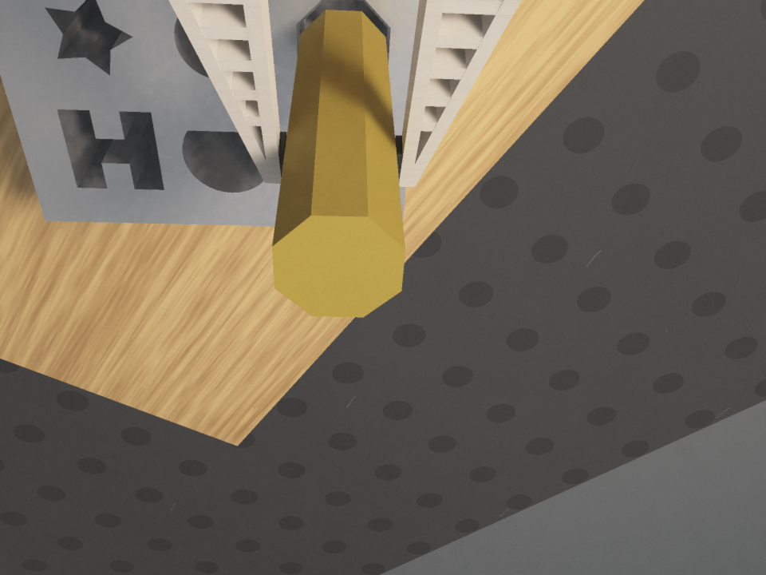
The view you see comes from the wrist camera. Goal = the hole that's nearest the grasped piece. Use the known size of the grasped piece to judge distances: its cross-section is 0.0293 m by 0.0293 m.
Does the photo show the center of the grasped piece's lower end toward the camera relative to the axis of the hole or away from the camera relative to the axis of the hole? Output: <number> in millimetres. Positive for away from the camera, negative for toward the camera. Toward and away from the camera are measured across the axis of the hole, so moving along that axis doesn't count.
0
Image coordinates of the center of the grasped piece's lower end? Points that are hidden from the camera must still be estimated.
(343, 52)
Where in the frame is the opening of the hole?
(343, 45)
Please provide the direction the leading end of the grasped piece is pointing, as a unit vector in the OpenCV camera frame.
[-0.03, -0.65, 0.75]
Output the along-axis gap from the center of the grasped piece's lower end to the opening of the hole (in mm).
6 mm
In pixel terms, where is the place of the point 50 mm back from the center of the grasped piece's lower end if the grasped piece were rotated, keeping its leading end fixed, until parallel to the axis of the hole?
(341, 121)
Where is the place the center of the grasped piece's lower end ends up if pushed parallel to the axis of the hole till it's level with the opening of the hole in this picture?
(343, 45)
